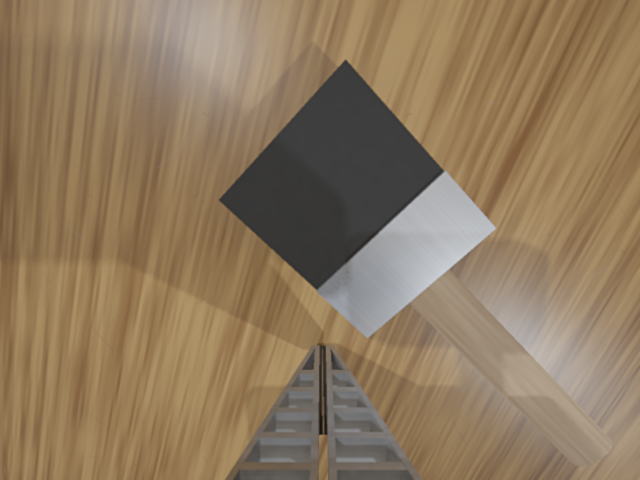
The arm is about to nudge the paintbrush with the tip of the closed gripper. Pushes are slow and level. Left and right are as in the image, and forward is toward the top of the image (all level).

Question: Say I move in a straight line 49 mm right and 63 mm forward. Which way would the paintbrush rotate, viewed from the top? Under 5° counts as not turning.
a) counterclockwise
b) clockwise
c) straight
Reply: b
